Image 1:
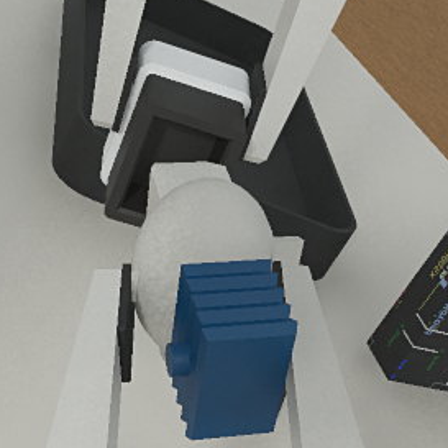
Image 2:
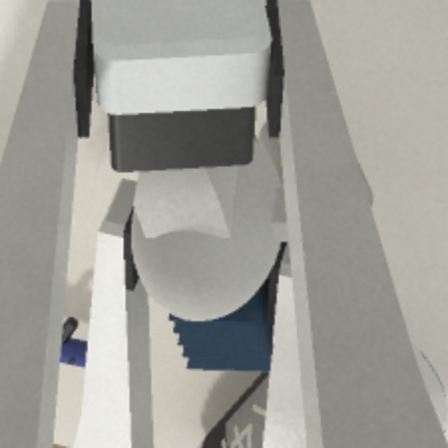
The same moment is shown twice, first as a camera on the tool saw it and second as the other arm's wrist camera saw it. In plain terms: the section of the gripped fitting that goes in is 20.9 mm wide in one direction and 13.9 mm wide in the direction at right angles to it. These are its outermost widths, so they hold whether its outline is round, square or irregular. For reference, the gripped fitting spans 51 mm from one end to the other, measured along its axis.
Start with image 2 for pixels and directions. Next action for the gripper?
Tilt the gripped fitting's back end 12.3° left, pivoting on its leading end. Roll it 14.3° clockwise, as seen from its back end. Move the gripped fitting 1 mm left. Then slide it straight in.

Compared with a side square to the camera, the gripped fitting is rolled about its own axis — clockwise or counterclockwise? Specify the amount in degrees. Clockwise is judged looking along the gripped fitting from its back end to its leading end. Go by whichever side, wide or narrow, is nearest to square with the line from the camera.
Counterclockwise, 22.1°

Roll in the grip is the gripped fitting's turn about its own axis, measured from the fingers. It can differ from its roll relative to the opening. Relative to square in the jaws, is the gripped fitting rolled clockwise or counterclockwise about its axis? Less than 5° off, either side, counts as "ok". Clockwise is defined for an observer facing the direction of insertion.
Clockwise
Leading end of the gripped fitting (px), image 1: (176, 195)
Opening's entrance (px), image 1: (173, 176)
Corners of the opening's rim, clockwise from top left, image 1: (155, 119), (229, 142), (190, 229), (120, 209)
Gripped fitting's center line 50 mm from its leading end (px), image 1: (240, 385)
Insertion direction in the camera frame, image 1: [-0.01, -0.62, 0.79]
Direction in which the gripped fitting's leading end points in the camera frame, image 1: [-0.21, -0.64, 0.73]
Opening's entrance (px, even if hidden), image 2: (175, 101)
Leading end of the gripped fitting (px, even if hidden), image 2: (179, 129)
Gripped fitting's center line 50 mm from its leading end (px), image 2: (237, 314)
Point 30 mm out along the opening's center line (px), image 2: (175, 226)
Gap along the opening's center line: 6 mm
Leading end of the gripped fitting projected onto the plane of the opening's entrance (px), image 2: (179, 101)
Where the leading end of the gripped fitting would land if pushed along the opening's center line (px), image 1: (176, 177)

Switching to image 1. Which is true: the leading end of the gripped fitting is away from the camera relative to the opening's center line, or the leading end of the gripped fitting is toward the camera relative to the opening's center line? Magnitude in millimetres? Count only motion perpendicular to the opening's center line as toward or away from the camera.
0 mm
